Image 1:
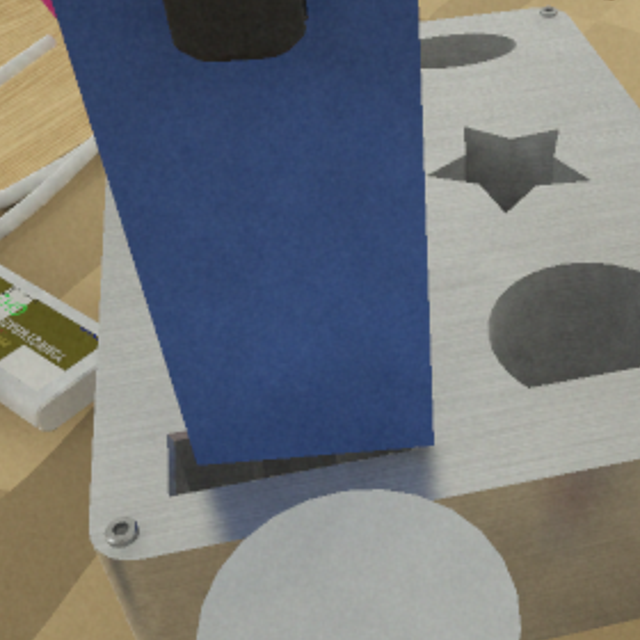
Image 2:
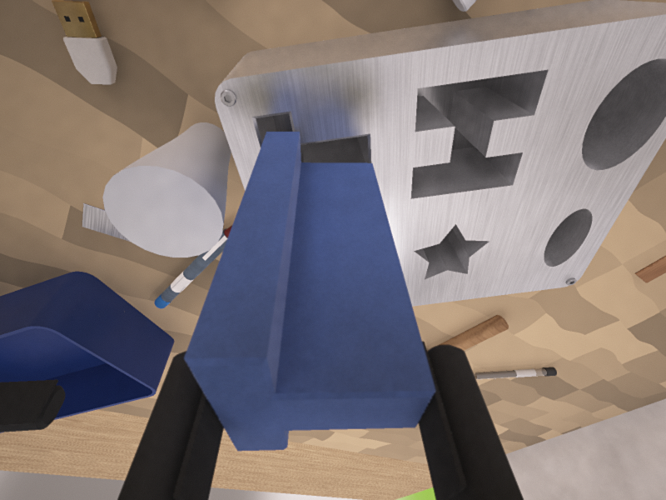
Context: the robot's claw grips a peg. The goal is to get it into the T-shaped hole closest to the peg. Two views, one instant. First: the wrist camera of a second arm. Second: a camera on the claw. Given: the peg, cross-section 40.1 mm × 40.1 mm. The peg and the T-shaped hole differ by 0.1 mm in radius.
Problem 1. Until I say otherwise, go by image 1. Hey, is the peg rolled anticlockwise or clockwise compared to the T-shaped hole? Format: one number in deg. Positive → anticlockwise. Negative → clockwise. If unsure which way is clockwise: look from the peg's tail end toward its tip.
-8
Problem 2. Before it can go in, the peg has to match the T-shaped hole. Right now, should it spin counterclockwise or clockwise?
counterclockwise
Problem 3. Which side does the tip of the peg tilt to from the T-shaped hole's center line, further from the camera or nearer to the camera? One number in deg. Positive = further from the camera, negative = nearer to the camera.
+2
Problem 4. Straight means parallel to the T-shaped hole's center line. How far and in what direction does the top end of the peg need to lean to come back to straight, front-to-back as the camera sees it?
2° away from the camera
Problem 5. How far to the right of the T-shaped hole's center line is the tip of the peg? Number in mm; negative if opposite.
+7
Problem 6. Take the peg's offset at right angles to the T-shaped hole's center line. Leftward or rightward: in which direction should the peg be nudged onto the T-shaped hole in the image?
Leftward
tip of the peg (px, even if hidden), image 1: [317, 372]
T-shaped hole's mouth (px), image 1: [282, 385]
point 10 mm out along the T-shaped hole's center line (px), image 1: [275, 346]
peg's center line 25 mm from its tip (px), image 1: [301, 270]
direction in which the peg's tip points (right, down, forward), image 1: [0.02, 0.72, 0.70]
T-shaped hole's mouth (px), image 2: [318, 163]
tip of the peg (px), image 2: [321, 180]
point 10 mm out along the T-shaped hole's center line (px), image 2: [319, 175]
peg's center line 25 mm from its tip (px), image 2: [321, 215]
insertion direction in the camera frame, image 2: [-0.07, -0.66, 0.75]
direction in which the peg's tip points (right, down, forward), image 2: [-0.03, -0.66, 0.75]
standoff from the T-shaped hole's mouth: 2 mm
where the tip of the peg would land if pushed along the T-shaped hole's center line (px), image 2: [321, 178]
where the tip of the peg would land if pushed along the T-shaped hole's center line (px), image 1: [318, 378]
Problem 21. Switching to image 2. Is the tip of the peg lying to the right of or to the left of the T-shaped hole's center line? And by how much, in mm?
1 mm right
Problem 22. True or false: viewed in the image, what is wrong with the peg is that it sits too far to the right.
True
